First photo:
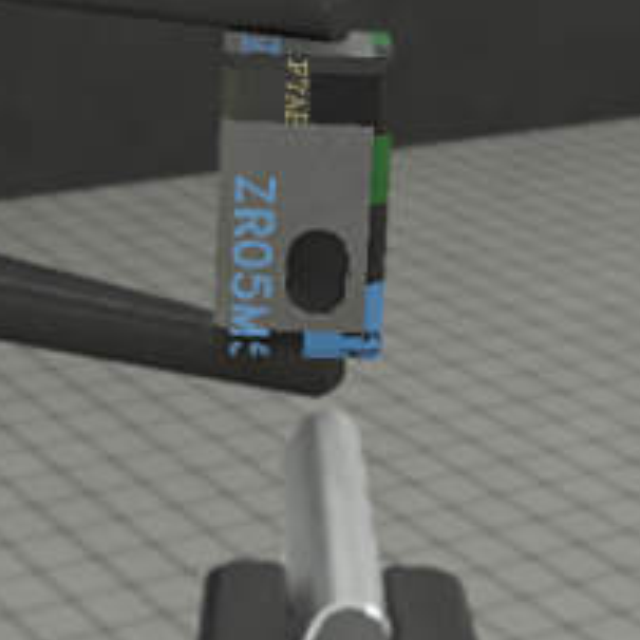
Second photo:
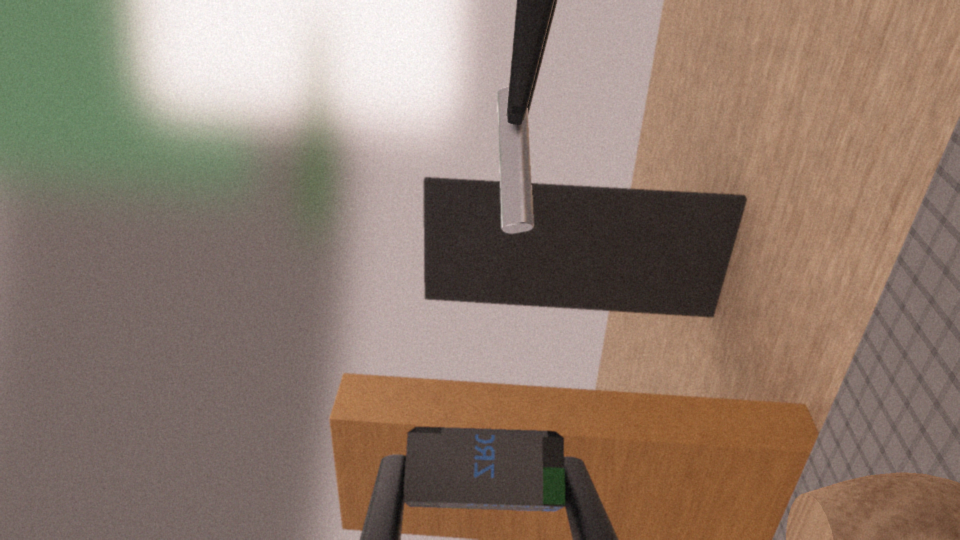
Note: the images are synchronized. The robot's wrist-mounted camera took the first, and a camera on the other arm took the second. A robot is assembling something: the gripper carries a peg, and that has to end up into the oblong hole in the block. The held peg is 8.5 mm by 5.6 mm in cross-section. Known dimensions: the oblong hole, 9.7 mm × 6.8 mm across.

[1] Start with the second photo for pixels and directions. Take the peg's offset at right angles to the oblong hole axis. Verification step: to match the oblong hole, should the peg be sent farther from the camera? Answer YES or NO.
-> YES
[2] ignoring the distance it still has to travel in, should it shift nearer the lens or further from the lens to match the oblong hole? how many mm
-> further from the lens, 1 mm
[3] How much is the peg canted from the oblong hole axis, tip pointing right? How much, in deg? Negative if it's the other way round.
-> 2
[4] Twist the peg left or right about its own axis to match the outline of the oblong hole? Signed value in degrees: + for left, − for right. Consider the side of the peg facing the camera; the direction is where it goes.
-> -23
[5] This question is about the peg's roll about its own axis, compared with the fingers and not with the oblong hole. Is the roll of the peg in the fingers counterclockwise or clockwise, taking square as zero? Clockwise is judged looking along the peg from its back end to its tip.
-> Clockwise
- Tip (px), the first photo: [319, 454]
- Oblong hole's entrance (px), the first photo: [317, 273]
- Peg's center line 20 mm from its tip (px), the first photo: [328, 538]
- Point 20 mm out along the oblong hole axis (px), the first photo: [323, 330]
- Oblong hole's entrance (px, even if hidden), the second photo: [514, 436]
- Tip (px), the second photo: [517, 228]
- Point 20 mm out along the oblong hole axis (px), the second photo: [514, 353]
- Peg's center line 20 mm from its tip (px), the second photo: [514, 161]
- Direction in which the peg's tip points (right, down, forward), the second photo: [0.01, 0.93, -0.38]
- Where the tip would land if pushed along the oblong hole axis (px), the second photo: [516, 435]
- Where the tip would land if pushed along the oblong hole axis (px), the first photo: [303, 276]
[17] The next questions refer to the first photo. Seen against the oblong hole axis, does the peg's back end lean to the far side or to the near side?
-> Near side
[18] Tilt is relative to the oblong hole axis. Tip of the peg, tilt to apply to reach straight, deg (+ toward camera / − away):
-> 2°
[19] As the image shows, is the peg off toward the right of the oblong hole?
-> No
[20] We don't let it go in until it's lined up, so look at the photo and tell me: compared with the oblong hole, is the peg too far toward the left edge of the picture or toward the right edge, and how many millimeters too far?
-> Toward the left edge, 2 mm
